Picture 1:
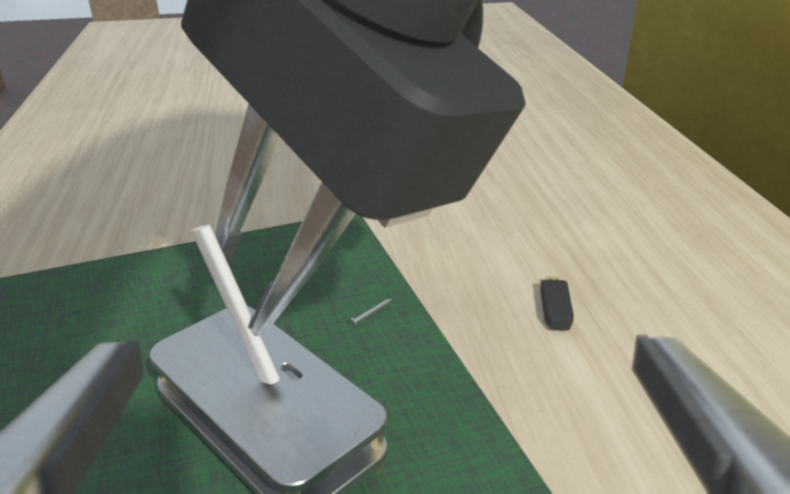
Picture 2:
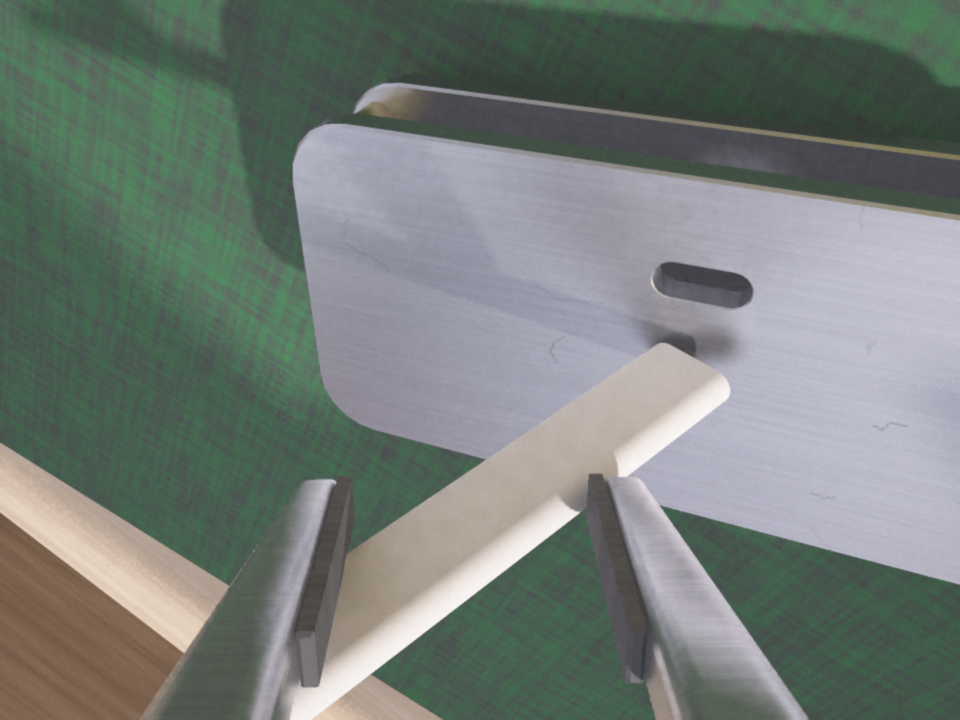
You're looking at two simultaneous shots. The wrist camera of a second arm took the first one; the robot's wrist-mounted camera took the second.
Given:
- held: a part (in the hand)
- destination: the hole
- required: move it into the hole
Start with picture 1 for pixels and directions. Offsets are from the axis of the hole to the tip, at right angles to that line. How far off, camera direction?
6.2 mm too close to the camera.
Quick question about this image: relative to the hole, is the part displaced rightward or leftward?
It's displaced leftward.
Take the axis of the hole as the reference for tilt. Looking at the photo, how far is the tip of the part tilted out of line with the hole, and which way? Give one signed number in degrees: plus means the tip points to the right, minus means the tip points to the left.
16.0°
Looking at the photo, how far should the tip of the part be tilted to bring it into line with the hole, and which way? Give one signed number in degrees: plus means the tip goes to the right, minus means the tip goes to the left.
-16.0°
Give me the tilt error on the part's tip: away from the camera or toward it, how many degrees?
Toward the camera, 21.3°
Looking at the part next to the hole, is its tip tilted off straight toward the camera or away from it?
Its tip is tilted off toward the camera.
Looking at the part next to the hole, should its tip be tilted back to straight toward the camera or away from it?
Its tip should be tilted back away from the camera.
